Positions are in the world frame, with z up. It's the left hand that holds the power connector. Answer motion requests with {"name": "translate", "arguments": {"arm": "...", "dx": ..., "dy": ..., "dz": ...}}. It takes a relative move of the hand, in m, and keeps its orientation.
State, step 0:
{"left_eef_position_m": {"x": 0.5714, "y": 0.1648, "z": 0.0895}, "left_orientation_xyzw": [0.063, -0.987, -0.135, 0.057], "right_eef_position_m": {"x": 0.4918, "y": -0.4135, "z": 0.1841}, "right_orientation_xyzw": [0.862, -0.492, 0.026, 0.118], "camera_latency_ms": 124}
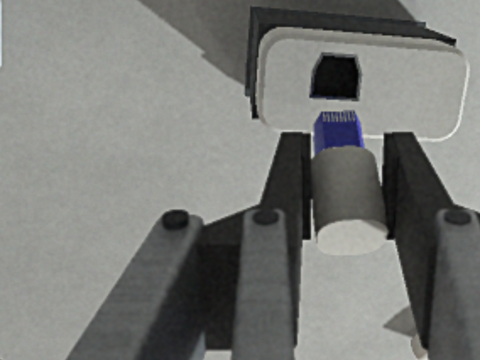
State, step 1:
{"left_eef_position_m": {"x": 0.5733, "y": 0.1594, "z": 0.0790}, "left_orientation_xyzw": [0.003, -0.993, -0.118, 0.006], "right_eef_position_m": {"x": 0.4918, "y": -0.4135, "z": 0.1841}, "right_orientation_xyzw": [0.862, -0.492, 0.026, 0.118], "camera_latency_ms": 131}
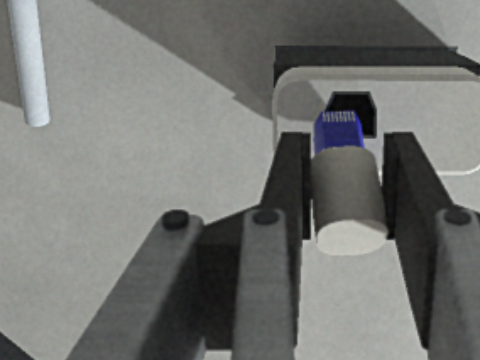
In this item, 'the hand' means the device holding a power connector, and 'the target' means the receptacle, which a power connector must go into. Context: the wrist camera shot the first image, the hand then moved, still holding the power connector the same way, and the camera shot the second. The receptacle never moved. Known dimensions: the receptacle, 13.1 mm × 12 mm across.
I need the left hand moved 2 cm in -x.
{"name": "translate", "arguments": {"arm": "left", "dx": -0.0200, "dy": 0.0000, "dz": 0.0000}}

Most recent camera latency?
131 ms
